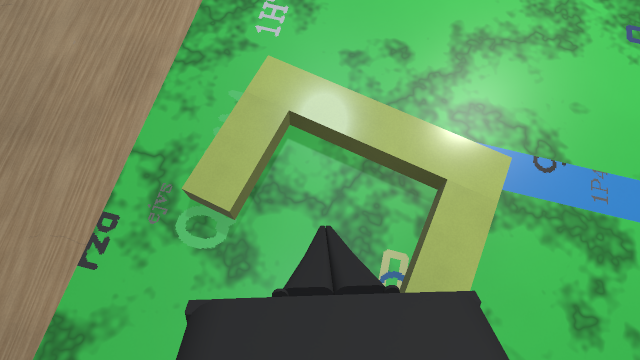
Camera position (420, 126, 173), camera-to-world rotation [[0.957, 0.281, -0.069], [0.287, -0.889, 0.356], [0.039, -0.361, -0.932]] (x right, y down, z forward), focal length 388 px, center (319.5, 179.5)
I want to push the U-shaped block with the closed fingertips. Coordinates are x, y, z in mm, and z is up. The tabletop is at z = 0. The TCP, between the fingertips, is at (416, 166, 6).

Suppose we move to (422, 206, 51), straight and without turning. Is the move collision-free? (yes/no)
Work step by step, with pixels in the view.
Path of the gripper's tip: (325, 233) to (376, 106)
Height above the table: 6 mm to 51 mm
Nothing is in the way.
Answer: yes
